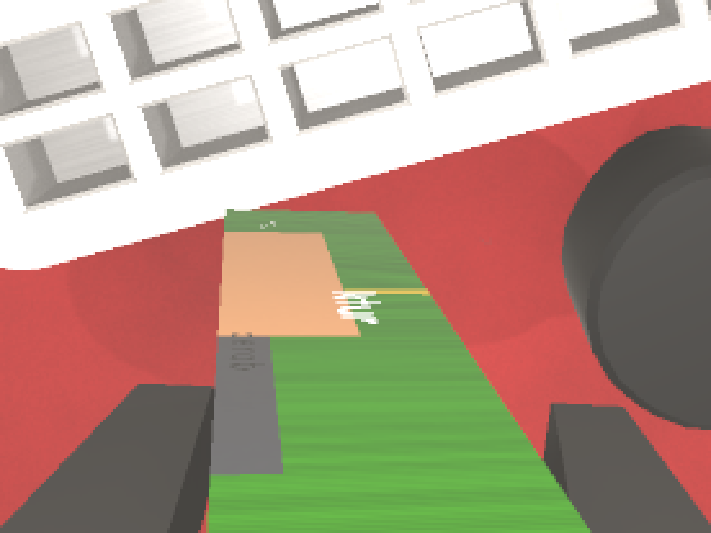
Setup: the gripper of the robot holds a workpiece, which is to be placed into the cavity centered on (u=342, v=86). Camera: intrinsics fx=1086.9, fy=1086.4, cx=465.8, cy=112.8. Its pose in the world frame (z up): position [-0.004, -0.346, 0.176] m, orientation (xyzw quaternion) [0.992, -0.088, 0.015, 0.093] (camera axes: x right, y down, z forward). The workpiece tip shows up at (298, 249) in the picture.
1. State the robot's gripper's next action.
Swing the workpiece's rear end 9.2° left and 4.8° down in the image, pivoting on its tip. Turn it 19.7° counterclockwise, as seen from its rear end. Move the workpiece 1.5 mm right and 9.8 mm up in the image. Then slide it straight in.
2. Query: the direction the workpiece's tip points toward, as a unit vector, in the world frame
[-0.17, -0.05, -0.98]
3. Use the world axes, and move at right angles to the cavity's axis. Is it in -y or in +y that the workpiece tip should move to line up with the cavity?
+y
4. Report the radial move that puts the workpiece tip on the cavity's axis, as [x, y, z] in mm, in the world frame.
[3.2, 9.4, 0.0]
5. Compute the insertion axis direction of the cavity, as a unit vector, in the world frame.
[0.00, 0.00, -1.00]
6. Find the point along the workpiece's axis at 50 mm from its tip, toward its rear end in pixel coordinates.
(340, 409)
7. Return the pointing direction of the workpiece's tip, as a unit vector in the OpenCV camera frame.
[-0.21, -0.09, 0.97]
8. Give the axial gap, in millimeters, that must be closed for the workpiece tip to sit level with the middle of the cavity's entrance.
Hard to tell when looking along the axis: roughly 49 to 68 mm. A look from the side would help.
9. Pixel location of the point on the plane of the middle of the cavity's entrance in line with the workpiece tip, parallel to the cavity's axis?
(334, 145)
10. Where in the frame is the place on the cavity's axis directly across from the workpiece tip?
(310, 163)
